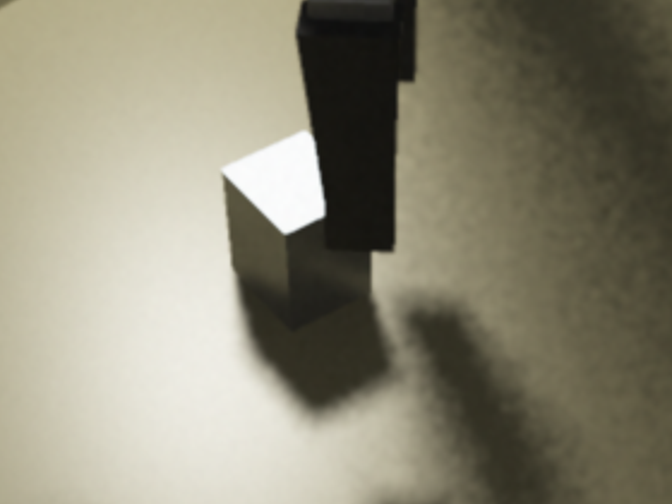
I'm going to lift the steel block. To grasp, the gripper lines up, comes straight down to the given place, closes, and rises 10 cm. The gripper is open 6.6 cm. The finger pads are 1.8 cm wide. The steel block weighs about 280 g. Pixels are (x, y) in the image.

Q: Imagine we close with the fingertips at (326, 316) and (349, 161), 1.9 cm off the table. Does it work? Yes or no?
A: No
